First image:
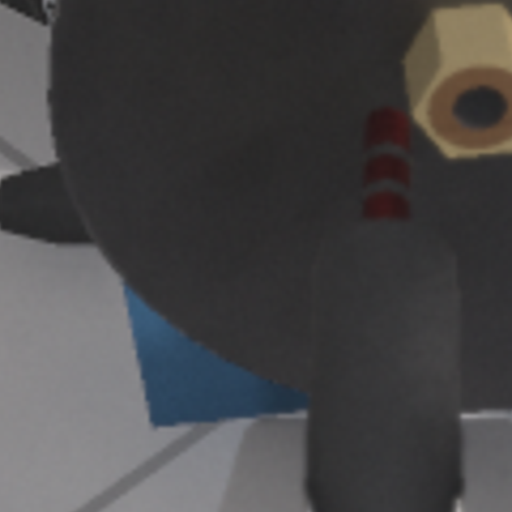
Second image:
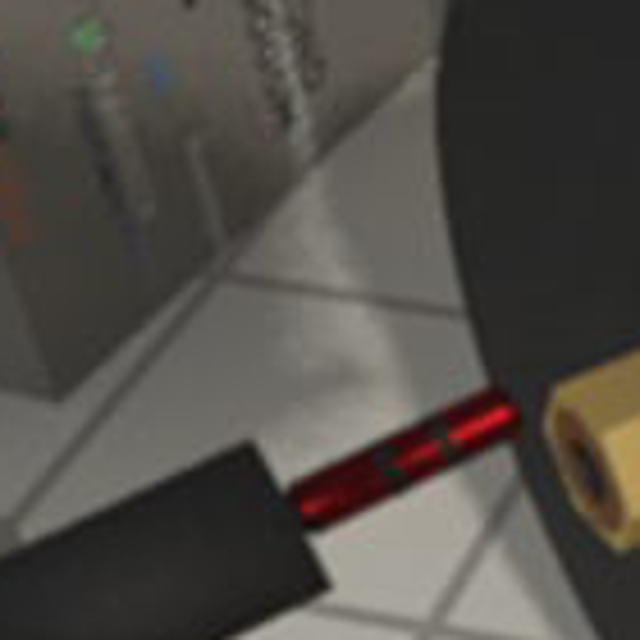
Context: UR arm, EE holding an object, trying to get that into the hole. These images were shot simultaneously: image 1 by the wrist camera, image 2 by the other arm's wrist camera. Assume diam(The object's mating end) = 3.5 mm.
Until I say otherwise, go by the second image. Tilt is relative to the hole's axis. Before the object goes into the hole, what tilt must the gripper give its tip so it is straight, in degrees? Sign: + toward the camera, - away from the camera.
-10°

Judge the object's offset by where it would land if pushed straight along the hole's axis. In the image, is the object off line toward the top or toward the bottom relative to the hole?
Toward the top

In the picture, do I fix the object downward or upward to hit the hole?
Fix it downward in the picture.

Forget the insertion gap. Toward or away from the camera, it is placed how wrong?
Too far away from the camera

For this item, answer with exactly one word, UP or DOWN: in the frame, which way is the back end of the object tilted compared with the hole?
DOWN
